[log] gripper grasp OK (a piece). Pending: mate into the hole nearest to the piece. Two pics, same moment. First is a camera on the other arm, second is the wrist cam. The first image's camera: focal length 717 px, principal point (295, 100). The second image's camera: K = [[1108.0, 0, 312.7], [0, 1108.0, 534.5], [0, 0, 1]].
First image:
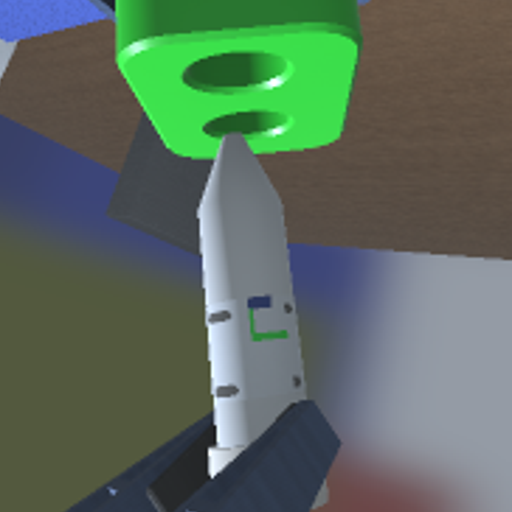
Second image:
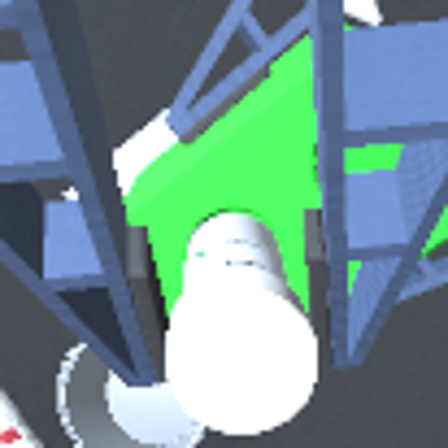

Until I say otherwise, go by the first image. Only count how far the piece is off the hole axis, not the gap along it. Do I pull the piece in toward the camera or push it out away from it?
Push it out away from the camera, 1.4 mm.

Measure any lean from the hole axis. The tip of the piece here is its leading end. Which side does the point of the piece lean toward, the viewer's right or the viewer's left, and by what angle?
The viewer's left, 1.7°

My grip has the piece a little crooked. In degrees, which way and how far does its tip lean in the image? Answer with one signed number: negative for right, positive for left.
1.7°

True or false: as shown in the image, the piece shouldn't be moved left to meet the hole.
True

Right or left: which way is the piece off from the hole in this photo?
It's off to the left.

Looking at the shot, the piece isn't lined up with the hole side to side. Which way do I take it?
Right
